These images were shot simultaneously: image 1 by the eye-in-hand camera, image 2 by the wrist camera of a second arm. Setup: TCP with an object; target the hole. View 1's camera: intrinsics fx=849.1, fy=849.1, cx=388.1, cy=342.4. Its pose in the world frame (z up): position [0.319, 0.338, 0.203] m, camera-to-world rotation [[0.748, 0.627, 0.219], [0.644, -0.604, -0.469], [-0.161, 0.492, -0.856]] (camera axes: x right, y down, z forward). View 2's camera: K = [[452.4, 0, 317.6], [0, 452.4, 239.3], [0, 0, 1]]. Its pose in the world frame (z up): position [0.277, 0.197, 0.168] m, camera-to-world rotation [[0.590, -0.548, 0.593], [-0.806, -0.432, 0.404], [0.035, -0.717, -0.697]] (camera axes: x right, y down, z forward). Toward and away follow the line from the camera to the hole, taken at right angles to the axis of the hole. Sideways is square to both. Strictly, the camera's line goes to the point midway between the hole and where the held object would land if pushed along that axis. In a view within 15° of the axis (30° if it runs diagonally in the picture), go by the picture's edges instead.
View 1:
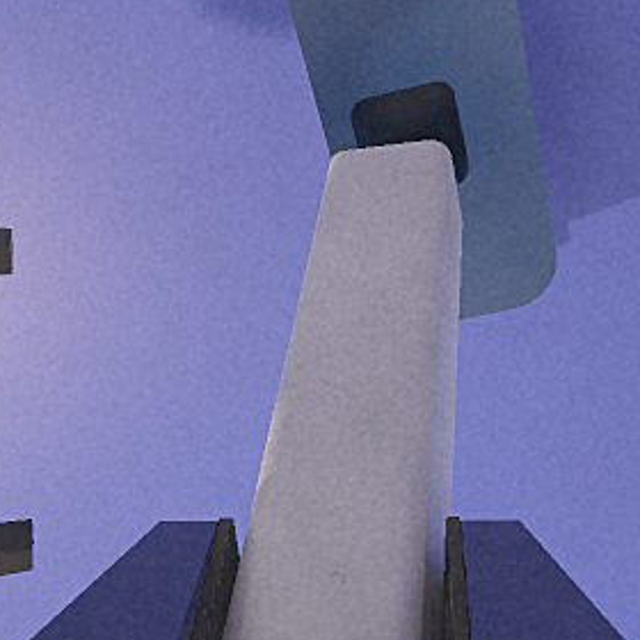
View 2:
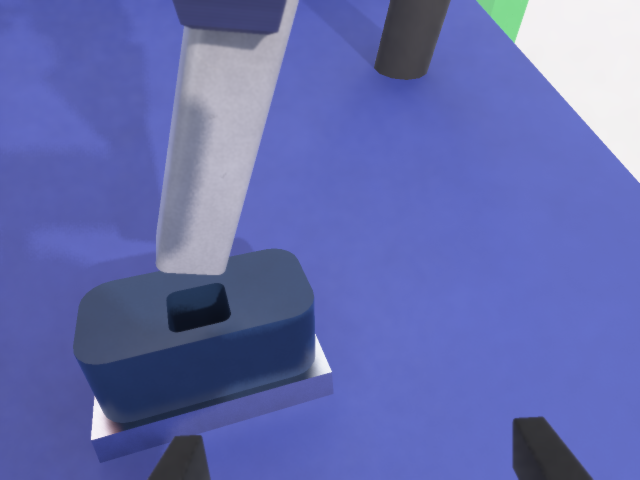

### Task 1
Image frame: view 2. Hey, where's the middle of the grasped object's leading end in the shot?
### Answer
(190, 250)
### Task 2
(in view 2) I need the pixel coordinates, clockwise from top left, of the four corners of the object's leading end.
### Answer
(156, 226), (220, 231), (226, 275), (155, 272)
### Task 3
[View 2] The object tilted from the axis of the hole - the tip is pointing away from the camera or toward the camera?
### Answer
away
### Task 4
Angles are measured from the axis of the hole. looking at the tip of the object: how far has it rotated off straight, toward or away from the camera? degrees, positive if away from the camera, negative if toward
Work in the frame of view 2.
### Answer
+9°
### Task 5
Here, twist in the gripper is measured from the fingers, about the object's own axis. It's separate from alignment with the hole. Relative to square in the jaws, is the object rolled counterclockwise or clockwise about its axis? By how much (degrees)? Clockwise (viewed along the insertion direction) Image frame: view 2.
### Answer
counterclockwise, 10°
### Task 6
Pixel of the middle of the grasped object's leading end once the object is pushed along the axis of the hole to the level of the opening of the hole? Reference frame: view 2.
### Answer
(204, 310)
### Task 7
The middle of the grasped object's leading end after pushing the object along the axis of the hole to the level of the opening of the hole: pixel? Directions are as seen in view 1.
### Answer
(397, 154)
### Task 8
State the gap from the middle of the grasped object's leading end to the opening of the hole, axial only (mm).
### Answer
26 mm
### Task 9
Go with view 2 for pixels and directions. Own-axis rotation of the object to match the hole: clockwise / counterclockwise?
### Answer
counterclockwise
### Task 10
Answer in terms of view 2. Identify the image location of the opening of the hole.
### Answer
(197, 306)
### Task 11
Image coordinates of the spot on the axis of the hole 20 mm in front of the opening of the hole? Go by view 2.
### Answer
(187, 261)
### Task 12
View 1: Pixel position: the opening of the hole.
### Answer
(410, 142)
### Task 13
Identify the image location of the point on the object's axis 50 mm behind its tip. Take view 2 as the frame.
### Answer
(220, 104)
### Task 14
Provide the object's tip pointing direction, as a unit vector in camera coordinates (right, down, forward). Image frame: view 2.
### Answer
[-0.31, 0.74, 0.59]
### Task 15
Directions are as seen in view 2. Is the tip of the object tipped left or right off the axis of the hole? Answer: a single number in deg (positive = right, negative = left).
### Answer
-17
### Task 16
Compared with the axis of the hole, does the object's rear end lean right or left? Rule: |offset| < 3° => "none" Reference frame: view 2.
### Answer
right
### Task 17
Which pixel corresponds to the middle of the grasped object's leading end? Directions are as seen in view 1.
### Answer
(397, 196)
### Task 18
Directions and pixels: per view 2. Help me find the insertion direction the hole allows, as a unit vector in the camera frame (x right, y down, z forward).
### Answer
[0.01, 0.81, 0.58]
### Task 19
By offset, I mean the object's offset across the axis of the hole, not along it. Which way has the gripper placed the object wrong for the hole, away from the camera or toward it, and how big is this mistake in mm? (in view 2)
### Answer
Toward the camera, 3 mm.
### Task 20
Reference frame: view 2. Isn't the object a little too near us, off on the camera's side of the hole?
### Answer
Yes
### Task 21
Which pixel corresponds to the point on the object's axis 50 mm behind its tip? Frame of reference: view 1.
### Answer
(368, 424)
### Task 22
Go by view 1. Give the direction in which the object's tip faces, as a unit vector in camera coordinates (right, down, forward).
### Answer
[0.08, -0.72, 0.68]
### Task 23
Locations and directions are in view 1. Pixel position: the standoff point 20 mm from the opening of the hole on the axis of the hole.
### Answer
(412, 171)
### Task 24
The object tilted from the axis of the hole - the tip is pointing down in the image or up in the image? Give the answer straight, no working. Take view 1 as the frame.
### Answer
up
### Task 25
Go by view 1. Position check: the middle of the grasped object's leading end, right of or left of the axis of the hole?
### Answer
left
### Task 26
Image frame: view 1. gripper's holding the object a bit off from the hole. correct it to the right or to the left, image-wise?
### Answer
to the right
